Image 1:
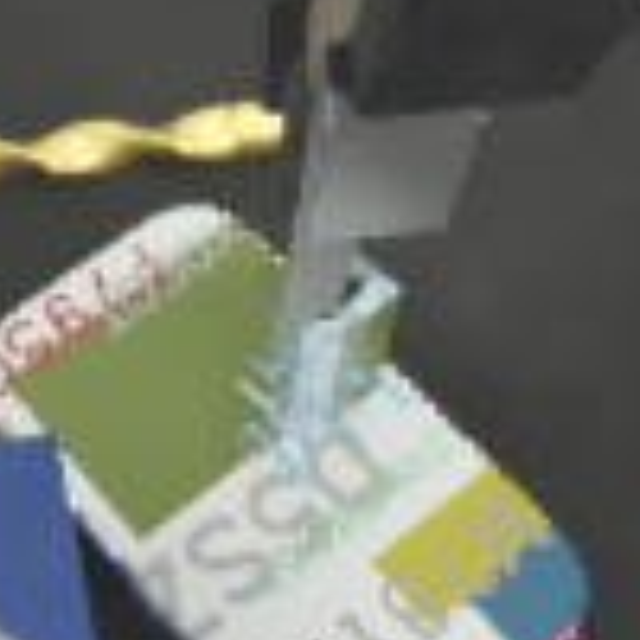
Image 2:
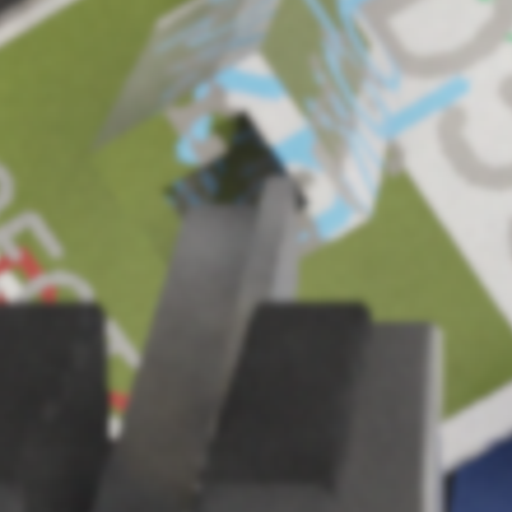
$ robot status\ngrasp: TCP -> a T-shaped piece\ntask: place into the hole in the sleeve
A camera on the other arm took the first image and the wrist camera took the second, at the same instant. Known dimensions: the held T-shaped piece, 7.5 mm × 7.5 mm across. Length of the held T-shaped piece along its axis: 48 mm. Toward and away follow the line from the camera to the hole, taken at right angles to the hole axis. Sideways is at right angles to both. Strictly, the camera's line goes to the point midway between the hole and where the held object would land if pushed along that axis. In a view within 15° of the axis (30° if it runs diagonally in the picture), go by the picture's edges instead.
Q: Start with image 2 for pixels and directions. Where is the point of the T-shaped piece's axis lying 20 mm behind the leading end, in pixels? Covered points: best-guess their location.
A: [214, 342]

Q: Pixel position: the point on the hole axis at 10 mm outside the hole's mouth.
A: [207, 241]

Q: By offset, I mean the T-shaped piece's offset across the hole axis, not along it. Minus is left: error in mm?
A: 1.9 mm

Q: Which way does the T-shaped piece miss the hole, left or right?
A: right

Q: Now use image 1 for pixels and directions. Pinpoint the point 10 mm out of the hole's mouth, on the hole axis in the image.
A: [331, 244]

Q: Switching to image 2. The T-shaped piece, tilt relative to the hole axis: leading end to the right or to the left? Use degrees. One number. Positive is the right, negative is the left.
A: -2

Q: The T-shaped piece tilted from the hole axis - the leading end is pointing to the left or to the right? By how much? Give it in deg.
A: left, 2 degrees

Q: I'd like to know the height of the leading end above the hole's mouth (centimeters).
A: 0.04 cm

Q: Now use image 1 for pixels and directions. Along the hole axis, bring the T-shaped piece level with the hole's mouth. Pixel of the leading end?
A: [304, 291]

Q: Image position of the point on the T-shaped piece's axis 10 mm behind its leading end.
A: [313, 253]

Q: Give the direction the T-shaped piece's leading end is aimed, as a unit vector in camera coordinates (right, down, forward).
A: [0.05, 0.58, 0.81]

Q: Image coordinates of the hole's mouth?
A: [324, 283]

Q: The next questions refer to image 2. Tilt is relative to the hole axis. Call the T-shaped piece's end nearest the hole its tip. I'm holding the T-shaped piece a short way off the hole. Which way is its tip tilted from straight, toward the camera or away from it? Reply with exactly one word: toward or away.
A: away

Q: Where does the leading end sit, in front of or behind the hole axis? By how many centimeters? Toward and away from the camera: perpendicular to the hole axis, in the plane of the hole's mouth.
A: behind, 0.25 cm

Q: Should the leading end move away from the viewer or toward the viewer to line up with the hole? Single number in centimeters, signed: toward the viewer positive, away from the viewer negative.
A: 0.25

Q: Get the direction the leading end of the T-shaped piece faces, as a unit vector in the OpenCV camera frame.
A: [-0.05, -0.22, 0.98]

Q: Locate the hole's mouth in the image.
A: [228, 185]

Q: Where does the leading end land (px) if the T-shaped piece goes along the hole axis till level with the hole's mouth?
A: [243, 226]

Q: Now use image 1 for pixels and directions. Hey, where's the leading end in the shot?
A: [304, 290]

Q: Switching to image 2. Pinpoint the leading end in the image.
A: [242, 228]

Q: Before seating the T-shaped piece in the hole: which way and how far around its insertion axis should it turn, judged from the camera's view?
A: counterclockwise 32°

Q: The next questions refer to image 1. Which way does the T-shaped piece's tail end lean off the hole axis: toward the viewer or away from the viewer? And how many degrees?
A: toward, 2 degrees
